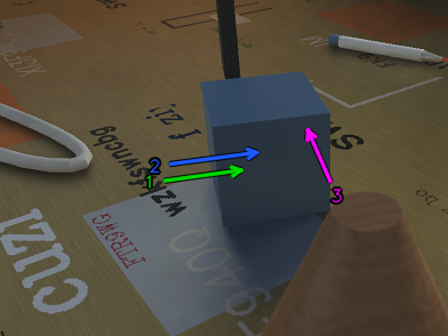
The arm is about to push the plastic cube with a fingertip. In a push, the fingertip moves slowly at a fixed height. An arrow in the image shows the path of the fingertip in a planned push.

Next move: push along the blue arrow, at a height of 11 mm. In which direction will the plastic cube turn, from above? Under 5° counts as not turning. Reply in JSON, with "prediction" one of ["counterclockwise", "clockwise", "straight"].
{"prediction": "clockwise"}
